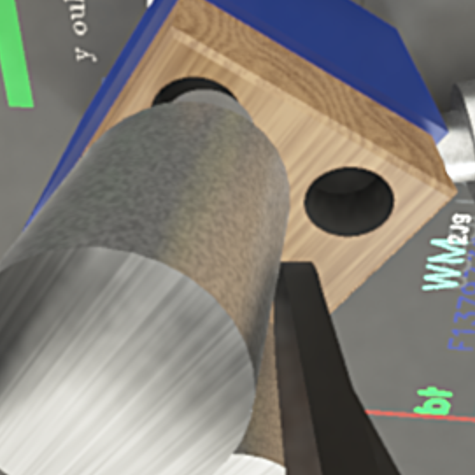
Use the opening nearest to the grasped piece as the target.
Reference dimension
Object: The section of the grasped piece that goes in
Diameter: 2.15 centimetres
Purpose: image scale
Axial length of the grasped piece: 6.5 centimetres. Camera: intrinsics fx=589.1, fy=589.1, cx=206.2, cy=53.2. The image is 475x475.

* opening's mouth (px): (196, 117)
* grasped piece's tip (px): (210, 130)
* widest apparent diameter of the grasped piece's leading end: 91 px
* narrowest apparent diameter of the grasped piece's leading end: 76 px
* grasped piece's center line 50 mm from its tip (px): (129, 302)
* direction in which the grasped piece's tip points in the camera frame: [0.25, -0.39, 0.89]
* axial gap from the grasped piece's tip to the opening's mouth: 10 mm
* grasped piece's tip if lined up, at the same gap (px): (191, 140)
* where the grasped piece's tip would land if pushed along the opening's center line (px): (214, 108)

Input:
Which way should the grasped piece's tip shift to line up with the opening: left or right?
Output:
left

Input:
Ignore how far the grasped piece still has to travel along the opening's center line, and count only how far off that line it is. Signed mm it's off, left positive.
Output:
-4 mm

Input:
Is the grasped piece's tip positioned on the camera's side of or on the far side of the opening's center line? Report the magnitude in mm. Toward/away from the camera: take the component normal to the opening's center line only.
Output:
camera's side, 4 mm
